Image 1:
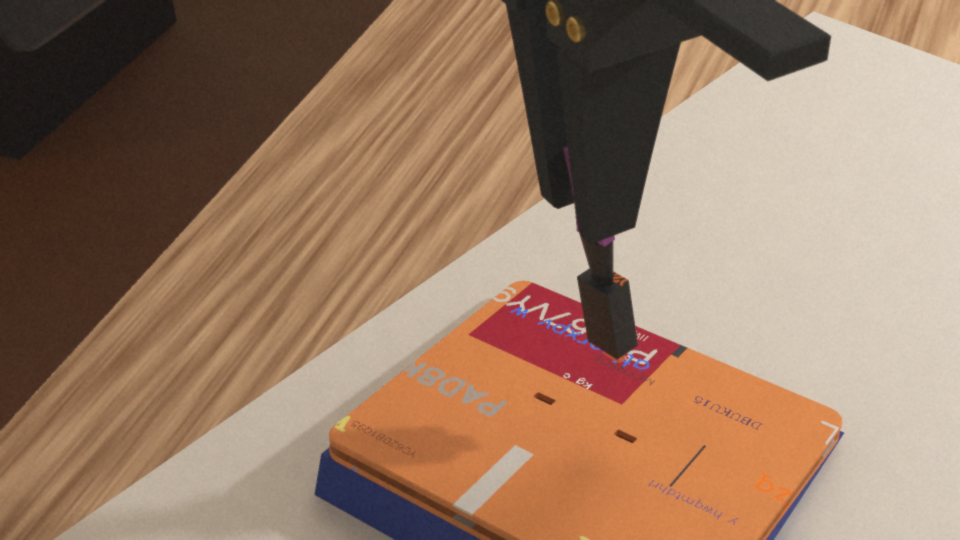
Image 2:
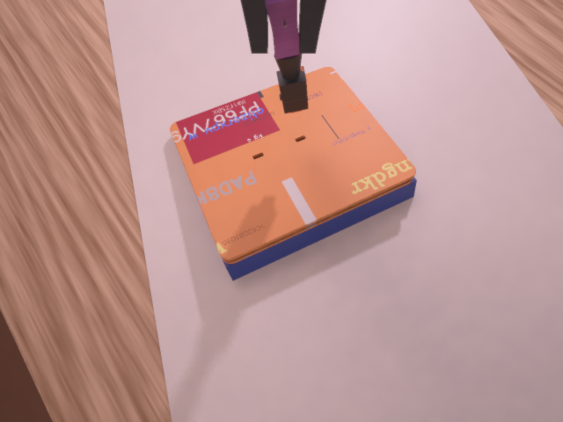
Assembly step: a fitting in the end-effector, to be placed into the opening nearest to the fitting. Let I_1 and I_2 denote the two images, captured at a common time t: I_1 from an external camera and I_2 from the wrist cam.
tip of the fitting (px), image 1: (614, 356)
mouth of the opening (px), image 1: (625, 436)
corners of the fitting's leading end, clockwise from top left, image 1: (603, 353), (610, 349), (626, 358), (619, 363)
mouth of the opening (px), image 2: (300, 138)
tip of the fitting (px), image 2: (295, 110)
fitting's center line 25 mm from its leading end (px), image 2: (291, 78)
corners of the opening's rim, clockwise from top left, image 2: (294, 139), (304, 135), (306, 138), (296, 142)
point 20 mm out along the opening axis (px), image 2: (300, 114)
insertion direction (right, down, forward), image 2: [0.05, 0.48, 0.88]
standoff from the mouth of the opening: 28.9 mm
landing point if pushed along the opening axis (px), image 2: (296, 145)
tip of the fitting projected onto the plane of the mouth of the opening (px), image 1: (605, 437)

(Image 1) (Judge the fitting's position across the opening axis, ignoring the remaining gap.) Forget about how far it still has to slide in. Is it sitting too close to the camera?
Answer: Yes

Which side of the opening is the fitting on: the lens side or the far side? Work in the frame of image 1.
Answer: the lens side

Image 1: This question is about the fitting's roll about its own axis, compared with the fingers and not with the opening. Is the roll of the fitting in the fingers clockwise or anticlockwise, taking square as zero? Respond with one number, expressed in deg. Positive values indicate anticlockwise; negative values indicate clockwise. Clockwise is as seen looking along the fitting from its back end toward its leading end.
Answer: 9.1

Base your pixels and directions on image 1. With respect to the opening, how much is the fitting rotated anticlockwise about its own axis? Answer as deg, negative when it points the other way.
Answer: -17.2

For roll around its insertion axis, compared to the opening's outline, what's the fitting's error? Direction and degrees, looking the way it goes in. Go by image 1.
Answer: Clockwise 17.2°

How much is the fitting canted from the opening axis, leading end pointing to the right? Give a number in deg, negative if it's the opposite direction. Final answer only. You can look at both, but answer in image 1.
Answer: 11.7

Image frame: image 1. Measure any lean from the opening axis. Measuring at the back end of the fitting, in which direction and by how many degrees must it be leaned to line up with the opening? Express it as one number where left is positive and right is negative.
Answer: -11.7°

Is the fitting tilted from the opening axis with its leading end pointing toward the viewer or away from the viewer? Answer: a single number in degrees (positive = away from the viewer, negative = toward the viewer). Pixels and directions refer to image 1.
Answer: 4.6

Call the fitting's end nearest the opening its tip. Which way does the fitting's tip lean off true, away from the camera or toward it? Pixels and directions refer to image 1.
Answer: Away

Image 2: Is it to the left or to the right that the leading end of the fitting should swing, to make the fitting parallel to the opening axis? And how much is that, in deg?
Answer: 3.7° left

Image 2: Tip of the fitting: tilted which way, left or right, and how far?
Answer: 3.7° to the right
